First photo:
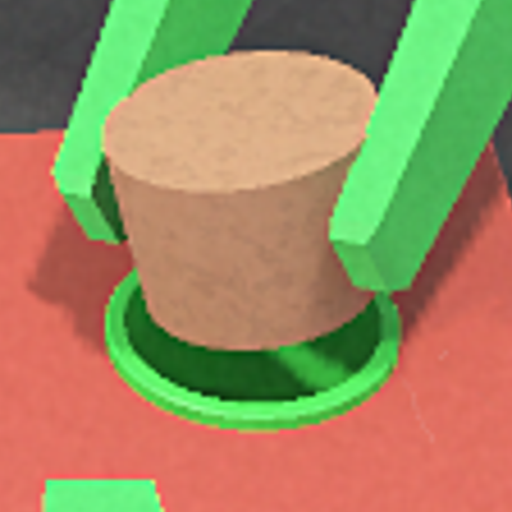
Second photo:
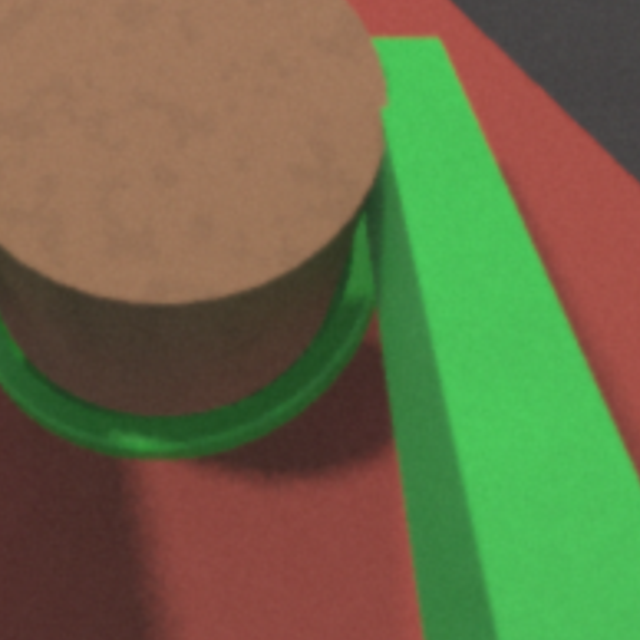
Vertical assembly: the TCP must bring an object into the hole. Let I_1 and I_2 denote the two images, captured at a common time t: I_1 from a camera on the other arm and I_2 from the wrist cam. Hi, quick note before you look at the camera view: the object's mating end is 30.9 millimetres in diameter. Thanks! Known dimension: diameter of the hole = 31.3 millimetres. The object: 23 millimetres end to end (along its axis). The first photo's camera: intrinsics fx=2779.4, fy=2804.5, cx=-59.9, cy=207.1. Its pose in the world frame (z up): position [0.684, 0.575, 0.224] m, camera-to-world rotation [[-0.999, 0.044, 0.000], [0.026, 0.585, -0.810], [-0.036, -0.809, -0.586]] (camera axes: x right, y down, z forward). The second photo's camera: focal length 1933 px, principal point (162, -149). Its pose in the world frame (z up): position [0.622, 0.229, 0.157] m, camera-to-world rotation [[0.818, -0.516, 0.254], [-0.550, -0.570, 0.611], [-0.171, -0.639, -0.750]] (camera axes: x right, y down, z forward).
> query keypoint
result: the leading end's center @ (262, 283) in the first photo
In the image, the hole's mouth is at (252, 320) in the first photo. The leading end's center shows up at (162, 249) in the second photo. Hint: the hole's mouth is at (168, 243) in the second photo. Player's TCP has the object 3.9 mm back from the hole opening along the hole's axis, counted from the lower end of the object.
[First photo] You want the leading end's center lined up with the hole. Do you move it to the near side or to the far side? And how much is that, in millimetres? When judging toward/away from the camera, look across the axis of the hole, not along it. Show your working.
The first photo: leading end at (262, 283), hole at (252, 320)
The second photo: leading end at (162, 249), hole at (168, 243)
Let g be the gap along the axis, d the offset away from the first photo's camera, and s the offset to the right in the first photo
s ≈ 1.0 mm
In the first photo it looks 4.5 mm out along the axis: 0.79 g + 0.62 d = 4.5
In the second photo it looks -0.2 mm out along the axis: 0.51 g - 0.85 d - 0.13 s = -0.2
Solving: g = 3.8 mm, d = 2.4 mm
=> Near side, 2.4 mm

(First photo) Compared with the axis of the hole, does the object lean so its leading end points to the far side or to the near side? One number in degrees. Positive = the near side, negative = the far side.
5

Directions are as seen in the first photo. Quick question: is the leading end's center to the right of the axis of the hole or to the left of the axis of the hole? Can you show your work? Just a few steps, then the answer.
Leading end at (262, 283), hole at (252, 320)
Gap along the axis ≈ 3.9 mm
Pushed straight in, it lands at (261, 308)
Its miss has a component of 8.3 px right
Scale that way ≈ 8.25 px/mm
Offset = 8.3 / 8.25 = 1.0 mm
=> Right

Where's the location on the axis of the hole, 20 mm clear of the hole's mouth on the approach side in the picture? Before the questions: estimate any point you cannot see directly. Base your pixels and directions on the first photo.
(257, 185)

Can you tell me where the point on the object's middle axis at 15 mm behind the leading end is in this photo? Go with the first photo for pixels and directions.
(247, 176)

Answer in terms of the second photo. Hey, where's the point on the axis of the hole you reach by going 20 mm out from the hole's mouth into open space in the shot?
(124, 116)

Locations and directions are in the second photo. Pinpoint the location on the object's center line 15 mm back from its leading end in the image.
(162, 153)

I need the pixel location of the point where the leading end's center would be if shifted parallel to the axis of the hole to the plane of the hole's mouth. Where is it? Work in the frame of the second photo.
(170, 271)
